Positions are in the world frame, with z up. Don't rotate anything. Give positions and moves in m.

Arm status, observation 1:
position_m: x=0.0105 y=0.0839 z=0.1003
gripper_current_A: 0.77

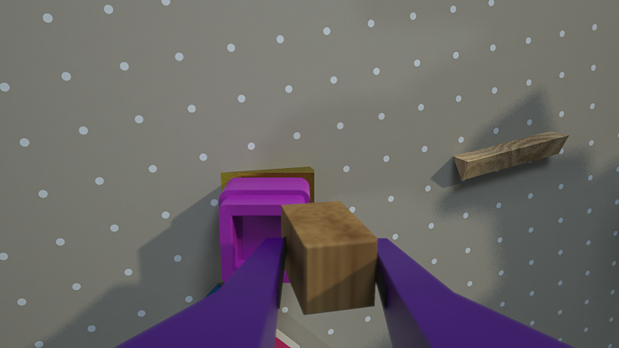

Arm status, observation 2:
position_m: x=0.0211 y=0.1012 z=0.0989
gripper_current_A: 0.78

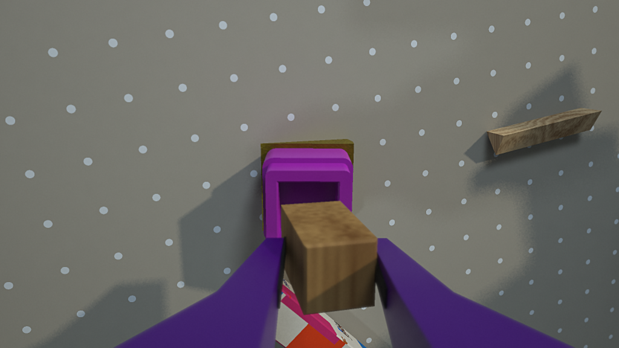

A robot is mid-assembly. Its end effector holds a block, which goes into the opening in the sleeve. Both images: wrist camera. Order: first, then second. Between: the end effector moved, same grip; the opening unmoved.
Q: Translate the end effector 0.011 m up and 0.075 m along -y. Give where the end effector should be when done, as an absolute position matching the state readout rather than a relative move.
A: x=0.0211 y=0.0262 z=0.1099
